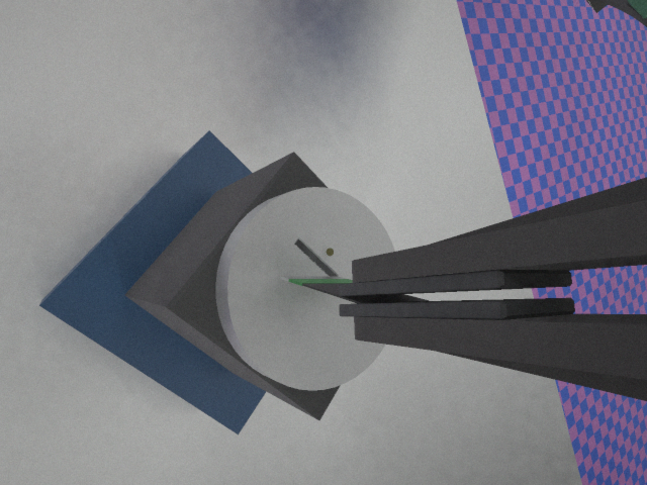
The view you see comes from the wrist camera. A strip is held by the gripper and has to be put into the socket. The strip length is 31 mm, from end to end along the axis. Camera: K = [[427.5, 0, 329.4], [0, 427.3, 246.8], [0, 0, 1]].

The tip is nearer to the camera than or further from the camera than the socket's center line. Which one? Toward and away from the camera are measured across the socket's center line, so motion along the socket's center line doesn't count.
Nearer

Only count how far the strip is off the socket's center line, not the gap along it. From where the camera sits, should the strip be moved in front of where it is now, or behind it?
behind

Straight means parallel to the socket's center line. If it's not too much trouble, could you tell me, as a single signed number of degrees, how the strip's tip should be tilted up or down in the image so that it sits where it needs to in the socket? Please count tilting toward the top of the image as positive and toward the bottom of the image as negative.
-8°

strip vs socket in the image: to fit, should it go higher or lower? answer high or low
high

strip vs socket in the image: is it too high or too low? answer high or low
low

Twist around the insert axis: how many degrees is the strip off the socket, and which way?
38°, counterclockwise
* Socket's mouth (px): (321, 264)
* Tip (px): (310, 277)
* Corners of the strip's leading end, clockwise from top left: (280, 276), (337, 276), (337, 278), (280, 278)
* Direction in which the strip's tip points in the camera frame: [-0.55, -0.09, 0.83]
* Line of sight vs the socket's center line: 32 degrees
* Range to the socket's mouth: 10.6 cm
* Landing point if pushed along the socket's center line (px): (309, 277)
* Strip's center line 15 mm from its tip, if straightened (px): (346, 277)
